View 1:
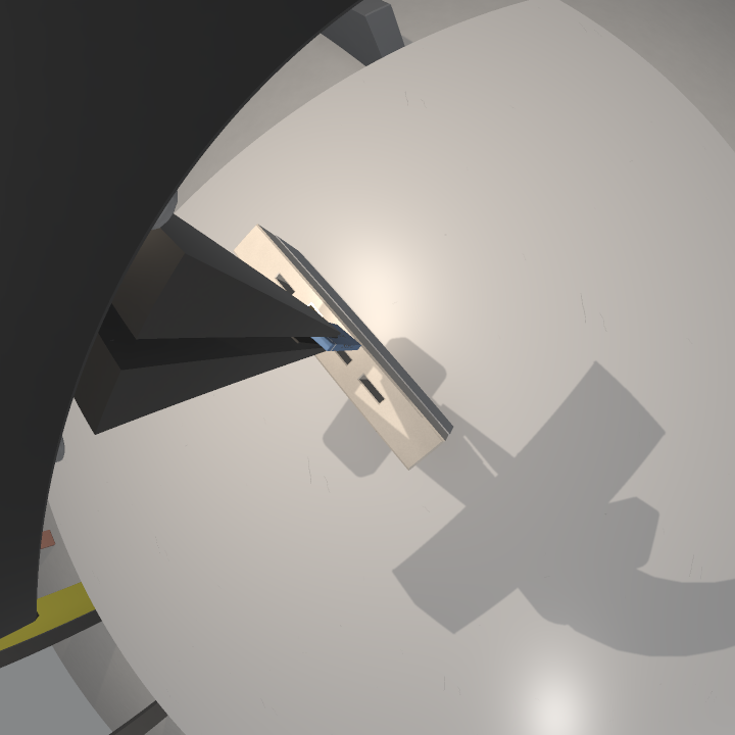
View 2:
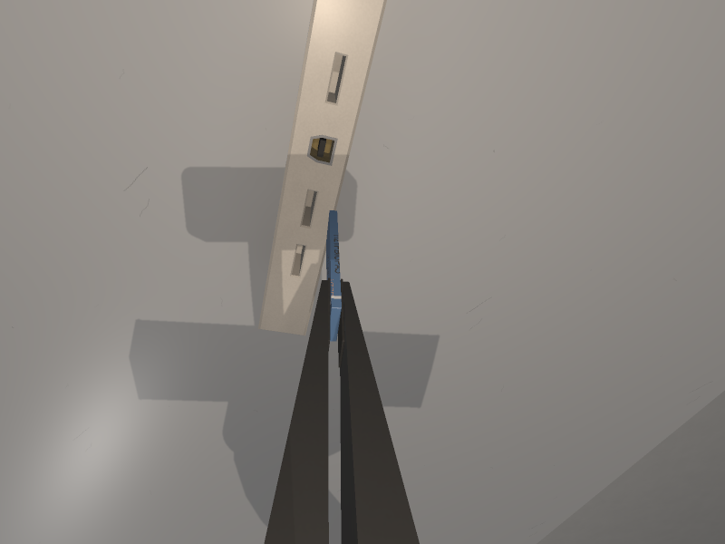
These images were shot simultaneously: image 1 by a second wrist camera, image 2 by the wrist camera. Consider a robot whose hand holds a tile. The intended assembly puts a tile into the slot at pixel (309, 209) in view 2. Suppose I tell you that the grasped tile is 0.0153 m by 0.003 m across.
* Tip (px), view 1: (347,337)
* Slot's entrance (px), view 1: (339,350)
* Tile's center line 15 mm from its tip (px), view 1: (339,336)
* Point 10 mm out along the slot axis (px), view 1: (331,349)
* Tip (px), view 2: (331,226)
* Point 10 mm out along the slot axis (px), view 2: (308,219)
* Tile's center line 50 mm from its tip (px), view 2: (334,321)
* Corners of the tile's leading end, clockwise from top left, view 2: (329,209), (337,210), (333,242), (326,241)
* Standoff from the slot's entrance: 9.6 mm
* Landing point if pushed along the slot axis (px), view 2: (331,216)
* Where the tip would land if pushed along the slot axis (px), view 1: (354,339)
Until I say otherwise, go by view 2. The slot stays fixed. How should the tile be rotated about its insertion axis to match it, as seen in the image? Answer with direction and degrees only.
clockwise 7 degrees
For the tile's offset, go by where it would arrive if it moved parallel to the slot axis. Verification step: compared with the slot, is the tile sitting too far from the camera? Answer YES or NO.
YES
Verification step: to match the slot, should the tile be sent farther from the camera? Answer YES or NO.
NO
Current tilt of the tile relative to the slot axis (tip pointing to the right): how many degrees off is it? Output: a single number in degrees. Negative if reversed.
0
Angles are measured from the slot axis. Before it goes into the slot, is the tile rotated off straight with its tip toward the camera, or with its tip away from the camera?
It's rotated with its tip toward the camera.
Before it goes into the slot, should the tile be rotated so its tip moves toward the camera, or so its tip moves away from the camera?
It should be rotated so its tip moves away from the camera.
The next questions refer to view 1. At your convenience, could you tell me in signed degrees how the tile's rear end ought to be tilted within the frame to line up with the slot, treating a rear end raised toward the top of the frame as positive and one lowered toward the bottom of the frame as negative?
+3°
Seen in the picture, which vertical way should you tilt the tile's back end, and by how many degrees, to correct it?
Up, 3°
